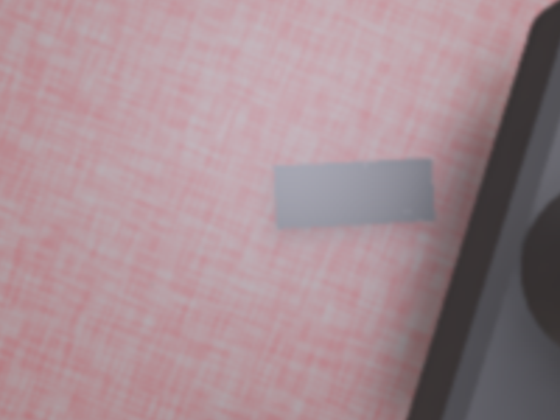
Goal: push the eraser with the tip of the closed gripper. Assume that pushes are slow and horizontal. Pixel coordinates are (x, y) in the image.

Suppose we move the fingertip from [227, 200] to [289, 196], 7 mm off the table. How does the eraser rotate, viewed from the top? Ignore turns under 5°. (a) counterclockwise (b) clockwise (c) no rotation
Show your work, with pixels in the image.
In the image, it goes mostly right.
The center of mass is at [352, 192].
The push's line passes through the center of mass.
Pushing right, through the center of mass, slides it with almost no turn.
Answer: c
